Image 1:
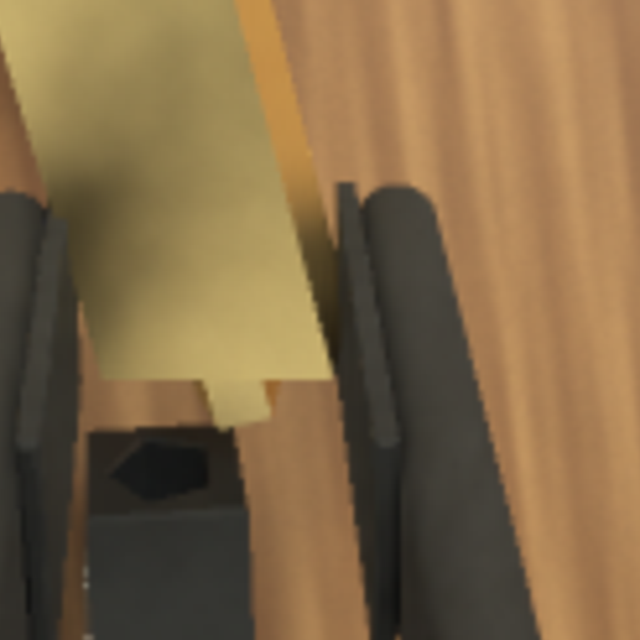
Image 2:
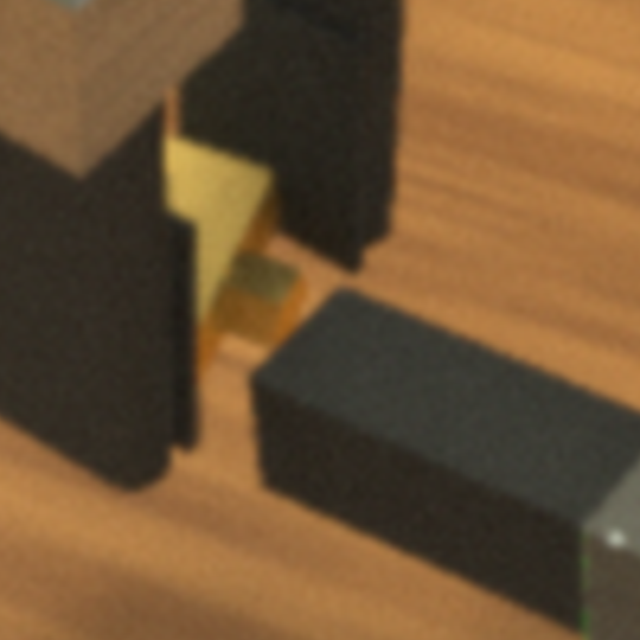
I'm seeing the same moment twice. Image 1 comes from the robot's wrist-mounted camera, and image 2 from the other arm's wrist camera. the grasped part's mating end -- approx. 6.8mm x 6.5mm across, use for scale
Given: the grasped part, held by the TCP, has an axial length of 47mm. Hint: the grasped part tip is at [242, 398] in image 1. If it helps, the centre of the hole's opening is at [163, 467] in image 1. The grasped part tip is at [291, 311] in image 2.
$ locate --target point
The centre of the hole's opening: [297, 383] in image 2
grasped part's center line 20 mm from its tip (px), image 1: [180, 176]
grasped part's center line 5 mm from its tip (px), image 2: [233, 291]
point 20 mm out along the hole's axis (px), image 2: [93, 293]
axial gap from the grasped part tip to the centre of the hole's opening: 5.2 mm
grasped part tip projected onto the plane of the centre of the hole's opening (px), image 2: [345, 334]
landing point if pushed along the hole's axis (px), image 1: [244, 462]
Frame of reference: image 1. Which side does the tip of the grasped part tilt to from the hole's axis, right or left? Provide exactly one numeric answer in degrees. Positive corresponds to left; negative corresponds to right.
-12
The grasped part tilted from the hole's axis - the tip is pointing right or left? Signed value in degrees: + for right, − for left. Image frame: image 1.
12
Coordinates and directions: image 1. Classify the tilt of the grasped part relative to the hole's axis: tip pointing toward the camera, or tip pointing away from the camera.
away
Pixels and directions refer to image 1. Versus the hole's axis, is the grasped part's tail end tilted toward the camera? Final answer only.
yes
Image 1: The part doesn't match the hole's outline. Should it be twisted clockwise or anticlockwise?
anticlockwise
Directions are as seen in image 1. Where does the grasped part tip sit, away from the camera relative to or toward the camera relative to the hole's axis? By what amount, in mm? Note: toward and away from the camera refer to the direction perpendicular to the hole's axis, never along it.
0.3 mm away
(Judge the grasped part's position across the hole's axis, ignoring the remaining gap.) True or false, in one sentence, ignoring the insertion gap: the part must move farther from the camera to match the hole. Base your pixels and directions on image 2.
False, it must not move farther from the camera.
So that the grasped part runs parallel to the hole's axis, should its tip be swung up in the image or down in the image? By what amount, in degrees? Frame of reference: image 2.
4° down
